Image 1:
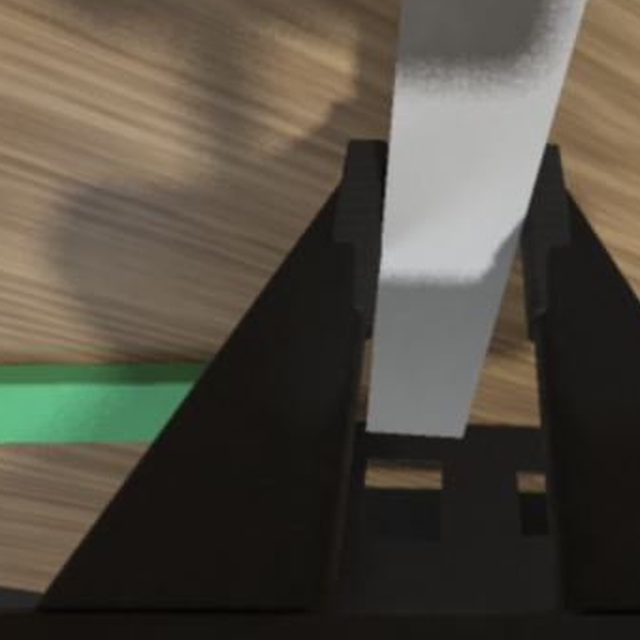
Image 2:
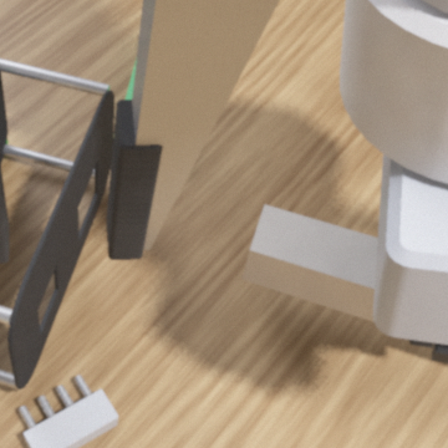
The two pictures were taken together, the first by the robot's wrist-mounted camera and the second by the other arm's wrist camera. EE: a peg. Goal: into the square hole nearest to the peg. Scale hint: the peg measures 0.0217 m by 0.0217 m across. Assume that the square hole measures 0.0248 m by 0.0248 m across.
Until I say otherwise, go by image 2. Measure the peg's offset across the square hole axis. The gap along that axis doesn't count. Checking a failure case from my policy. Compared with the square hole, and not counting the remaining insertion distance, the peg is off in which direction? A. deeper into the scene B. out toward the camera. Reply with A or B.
B
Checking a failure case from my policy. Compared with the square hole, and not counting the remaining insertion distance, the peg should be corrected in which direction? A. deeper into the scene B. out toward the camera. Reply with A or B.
A
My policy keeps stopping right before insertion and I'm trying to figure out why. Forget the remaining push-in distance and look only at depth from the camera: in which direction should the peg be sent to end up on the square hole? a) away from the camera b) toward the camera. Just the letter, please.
a
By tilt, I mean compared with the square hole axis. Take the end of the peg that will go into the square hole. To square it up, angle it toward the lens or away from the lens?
Toward the lens
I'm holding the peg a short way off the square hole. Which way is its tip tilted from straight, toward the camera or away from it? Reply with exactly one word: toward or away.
away
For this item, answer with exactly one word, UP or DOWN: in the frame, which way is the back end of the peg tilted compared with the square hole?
DOWN
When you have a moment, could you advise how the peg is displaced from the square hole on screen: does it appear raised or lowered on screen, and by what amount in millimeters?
Raised, 1.4 mm
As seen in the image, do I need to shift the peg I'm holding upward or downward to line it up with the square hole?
downward
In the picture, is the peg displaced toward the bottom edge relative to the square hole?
No
